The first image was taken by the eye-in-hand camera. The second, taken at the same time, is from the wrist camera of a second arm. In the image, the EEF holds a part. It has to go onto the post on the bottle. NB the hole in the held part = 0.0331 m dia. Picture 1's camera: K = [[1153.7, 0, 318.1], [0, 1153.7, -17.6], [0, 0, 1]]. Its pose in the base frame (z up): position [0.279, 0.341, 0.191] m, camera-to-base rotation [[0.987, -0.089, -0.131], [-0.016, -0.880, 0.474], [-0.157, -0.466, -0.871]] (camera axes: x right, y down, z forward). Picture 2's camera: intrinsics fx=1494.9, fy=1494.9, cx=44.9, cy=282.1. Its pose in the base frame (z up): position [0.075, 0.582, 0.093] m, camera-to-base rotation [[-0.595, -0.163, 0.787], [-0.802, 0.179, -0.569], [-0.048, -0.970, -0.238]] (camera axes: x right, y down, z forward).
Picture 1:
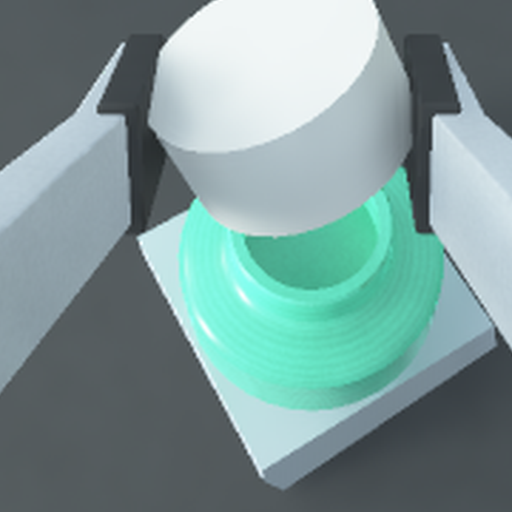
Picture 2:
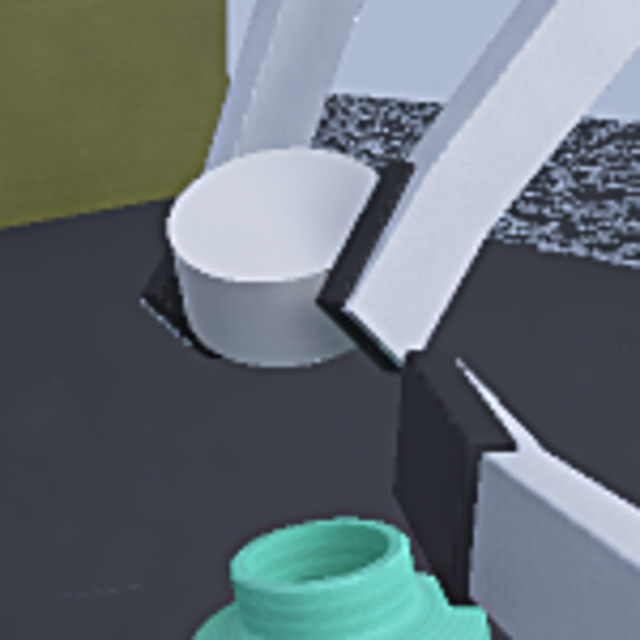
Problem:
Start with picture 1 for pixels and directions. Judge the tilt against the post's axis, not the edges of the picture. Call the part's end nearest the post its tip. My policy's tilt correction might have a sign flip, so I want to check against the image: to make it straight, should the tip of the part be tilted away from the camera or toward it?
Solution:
The tip should be tilted away from the camera.
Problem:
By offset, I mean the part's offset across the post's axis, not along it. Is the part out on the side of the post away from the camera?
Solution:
No
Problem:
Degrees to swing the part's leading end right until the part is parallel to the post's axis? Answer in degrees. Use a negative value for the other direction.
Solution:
-20.7
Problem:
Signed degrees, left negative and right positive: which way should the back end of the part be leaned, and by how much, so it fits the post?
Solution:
+20.7°
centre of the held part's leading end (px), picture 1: x=305, y=140
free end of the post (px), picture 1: x=311, y=222
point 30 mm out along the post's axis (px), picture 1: x=310, y=153
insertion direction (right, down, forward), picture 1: [0.00, 0.55, 0.83]
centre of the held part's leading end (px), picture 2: x=291, y=296
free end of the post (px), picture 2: x=317, y=551
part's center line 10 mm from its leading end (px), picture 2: x=283, y=251
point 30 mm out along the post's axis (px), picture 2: x=284, y=388
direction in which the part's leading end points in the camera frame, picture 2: [0.23, 0.77, 0.60]
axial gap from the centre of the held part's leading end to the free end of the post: 45 mm
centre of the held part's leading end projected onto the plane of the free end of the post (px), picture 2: x=339, y=541
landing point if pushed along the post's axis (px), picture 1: x=307, y=248
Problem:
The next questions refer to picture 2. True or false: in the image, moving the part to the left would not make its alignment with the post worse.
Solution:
True
